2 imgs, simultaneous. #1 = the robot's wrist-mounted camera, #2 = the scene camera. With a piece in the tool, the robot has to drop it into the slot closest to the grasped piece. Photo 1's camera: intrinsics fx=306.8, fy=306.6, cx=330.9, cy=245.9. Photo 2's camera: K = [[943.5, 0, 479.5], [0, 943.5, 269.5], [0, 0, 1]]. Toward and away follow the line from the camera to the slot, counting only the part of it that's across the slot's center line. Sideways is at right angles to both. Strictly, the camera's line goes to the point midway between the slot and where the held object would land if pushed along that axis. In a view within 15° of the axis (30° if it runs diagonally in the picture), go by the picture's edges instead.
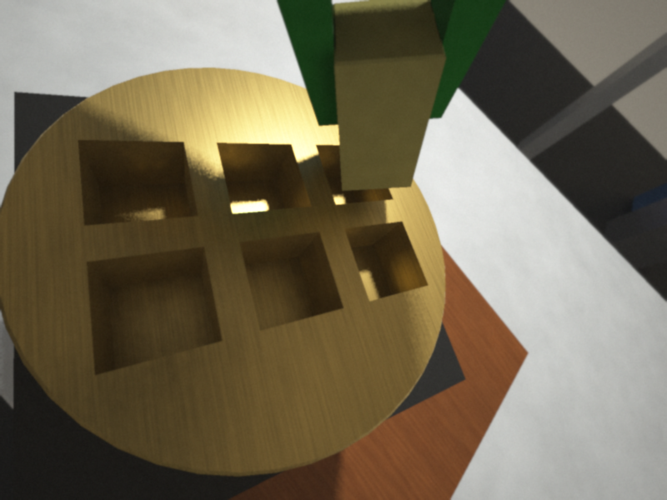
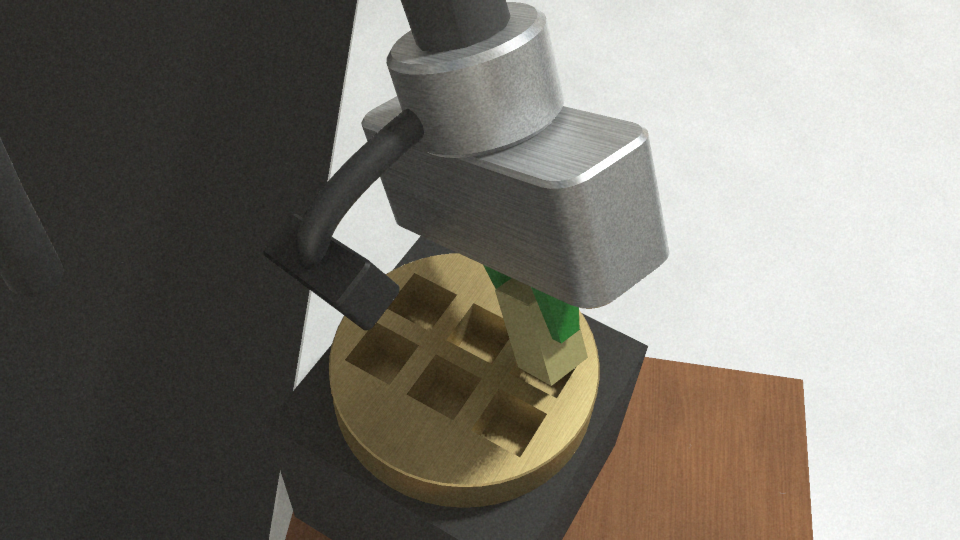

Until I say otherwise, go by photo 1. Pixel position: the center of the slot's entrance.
[355, 172]

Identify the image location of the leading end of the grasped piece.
[373, 163]

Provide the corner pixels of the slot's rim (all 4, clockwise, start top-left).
[315, 144], [371, 145], [393, 199], [335, 204]

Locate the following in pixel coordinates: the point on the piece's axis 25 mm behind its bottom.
[377, 111]

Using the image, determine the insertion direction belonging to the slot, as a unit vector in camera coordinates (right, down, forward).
[-0.38, 0.39, 0.84]

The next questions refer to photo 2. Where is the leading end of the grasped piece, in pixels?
[553, 363]

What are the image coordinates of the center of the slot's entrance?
[545, 365]

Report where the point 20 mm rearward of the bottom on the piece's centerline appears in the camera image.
[544, 332]

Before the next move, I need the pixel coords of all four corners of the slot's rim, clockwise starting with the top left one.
[535, 334], [581, 358], [556, 398], [509, 373]

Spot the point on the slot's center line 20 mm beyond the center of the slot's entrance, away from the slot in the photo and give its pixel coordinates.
[549, 345]

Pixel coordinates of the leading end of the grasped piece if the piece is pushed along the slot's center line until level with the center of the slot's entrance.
[551, 371]

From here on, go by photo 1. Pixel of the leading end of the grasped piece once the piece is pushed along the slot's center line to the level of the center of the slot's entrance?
[364, 174]

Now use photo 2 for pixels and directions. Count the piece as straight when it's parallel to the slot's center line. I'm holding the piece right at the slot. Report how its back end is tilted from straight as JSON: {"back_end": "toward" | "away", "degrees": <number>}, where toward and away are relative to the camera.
{"back_end": "away", "degrees": 18}

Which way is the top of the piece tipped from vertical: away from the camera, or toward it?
away

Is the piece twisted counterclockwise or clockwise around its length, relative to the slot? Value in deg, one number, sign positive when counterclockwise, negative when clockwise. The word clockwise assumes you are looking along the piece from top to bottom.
-18

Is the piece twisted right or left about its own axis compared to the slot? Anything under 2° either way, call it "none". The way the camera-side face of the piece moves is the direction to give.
Left

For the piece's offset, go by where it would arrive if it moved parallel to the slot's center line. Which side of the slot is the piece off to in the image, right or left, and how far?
Right, 3 mm

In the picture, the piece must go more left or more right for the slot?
More left

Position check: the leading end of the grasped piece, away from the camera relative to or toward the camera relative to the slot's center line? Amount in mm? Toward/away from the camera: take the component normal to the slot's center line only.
Toward, 3 mm

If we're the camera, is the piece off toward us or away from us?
toward us

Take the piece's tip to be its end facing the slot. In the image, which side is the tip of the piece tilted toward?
Right

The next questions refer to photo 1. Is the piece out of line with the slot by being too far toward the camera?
No

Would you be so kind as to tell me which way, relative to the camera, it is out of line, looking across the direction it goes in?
Away from the camera
